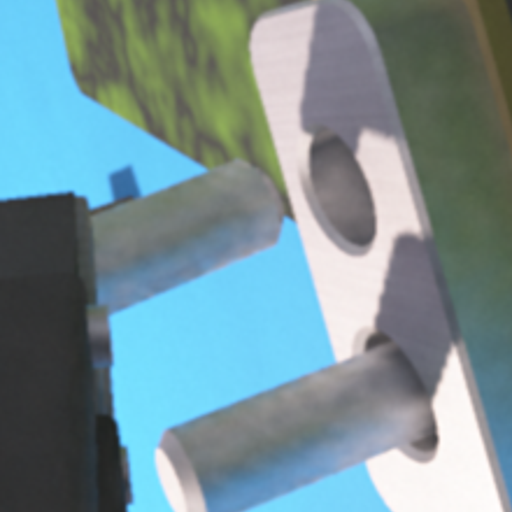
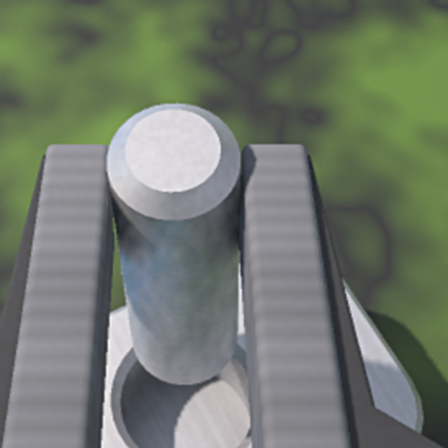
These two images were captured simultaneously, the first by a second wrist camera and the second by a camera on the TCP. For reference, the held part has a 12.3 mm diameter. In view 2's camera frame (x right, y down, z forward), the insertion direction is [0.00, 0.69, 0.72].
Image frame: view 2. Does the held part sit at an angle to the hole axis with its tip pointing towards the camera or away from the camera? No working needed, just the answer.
Away

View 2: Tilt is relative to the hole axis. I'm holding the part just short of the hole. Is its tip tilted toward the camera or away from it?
Away from the camera.

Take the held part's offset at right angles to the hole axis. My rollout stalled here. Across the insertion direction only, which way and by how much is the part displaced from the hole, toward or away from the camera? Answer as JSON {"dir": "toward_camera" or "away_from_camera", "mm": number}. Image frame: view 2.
{"dir": "away_from_camera", "mm": 3.4}

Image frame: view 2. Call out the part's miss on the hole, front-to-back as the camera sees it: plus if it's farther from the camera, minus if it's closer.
+3.4 mm

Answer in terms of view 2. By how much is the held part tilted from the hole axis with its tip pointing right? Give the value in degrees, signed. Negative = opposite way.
+1.7
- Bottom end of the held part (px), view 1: (265, 198)
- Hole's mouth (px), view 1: (334, 190)
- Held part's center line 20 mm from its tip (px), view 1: (131, 253)
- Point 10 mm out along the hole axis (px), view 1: (267, 213)
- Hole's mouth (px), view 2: (187, 396)
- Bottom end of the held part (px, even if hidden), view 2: (185, 338)
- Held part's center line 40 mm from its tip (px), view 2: (173, 163)
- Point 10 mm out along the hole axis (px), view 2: (188, 359)
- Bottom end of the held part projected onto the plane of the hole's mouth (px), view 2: (184, 369)
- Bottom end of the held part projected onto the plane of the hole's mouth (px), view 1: (319, 180)
